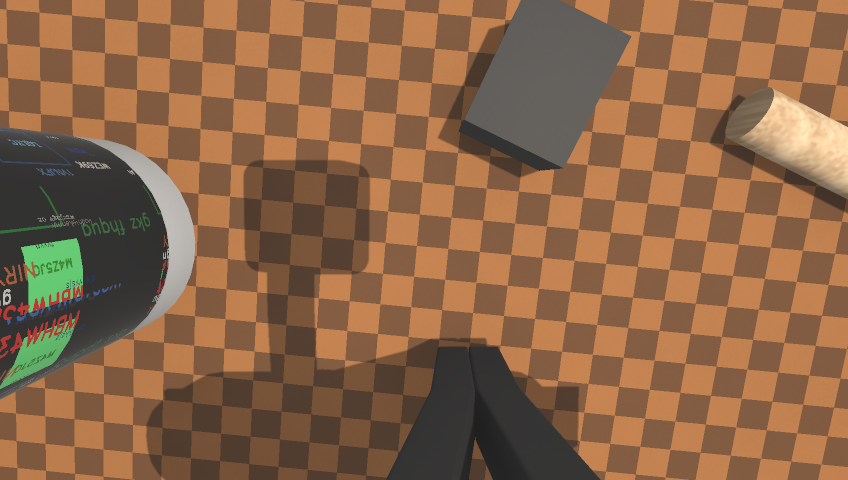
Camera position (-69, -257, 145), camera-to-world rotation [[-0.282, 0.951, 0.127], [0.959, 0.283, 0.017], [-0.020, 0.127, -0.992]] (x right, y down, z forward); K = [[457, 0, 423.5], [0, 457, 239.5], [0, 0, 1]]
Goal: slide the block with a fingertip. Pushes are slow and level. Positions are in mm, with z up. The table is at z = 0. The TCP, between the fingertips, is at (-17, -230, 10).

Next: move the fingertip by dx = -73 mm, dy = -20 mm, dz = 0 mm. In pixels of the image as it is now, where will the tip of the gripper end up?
(476, 118)

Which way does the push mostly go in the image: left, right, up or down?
up

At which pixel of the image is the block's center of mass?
(534, 89)

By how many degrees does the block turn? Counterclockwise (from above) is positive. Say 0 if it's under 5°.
-20
